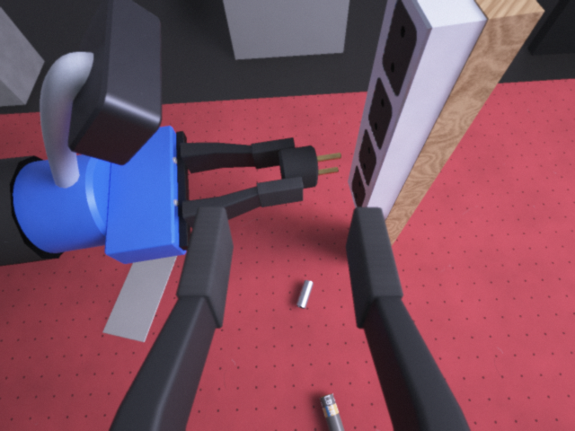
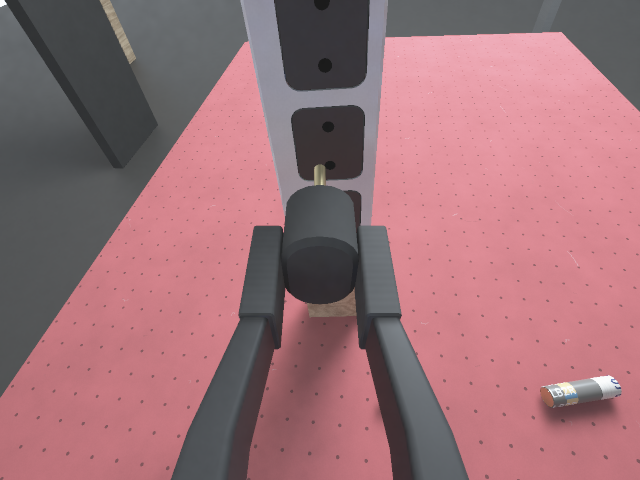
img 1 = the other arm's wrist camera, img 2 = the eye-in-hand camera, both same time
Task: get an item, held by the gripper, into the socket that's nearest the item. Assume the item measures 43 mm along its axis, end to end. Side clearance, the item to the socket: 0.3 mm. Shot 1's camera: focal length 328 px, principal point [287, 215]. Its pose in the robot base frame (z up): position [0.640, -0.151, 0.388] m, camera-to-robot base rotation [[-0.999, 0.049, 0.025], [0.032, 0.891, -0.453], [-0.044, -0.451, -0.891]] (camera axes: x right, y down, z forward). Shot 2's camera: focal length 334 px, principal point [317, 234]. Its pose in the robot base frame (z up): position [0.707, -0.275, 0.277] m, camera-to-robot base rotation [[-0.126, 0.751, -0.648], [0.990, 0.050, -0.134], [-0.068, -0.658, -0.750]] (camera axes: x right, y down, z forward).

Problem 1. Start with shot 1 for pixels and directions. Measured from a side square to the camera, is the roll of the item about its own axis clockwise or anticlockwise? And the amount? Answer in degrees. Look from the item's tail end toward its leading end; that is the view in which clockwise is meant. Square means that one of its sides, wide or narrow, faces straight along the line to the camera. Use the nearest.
anticlockwise, 31°
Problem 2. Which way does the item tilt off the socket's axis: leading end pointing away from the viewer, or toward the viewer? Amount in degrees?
0°
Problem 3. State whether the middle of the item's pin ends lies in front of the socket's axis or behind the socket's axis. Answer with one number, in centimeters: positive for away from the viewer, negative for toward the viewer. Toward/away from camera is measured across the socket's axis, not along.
0.75
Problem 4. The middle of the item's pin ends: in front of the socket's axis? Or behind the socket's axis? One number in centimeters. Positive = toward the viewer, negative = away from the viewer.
-0.75
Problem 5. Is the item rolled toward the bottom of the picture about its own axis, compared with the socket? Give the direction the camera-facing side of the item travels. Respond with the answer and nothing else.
yes
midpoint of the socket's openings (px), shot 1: [366, 158]
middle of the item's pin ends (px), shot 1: [339, 162]
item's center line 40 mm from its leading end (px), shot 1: [285, 171]
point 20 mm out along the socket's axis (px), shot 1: [339, 162]
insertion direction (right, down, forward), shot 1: [0.99, -0.16, 0.03]
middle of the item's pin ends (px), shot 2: [319, 187]
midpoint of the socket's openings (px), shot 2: [329, 147]
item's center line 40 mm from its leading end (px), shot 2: [319, 269]
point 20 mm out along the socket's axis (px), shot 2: [330, 177]
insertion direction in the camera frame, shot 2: [0.00, -0.75, 0.66]
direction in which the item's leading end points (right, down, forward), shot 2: [0.00, -0.75, 0.66]
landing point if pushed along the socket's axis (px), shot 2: [319, 159]
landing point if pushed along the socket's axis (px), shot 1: [363, 159]
